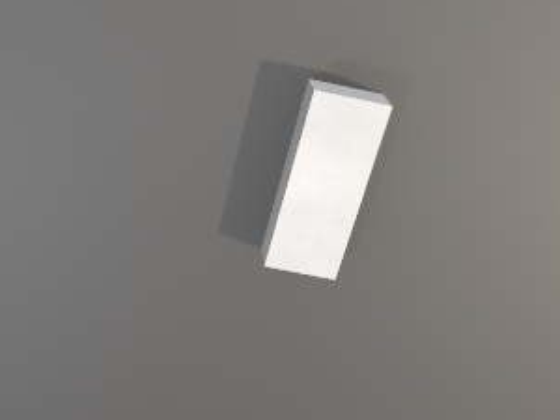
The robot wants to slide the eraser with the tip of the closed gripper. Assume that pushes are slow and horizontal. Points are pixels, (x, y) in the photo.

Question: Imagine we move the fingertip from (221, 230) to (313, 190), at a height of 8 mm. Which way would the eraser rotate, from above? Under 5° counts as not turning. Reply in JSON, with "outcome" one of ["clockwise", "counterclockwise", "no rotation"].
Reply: {"outcome": "counterclockwise"}
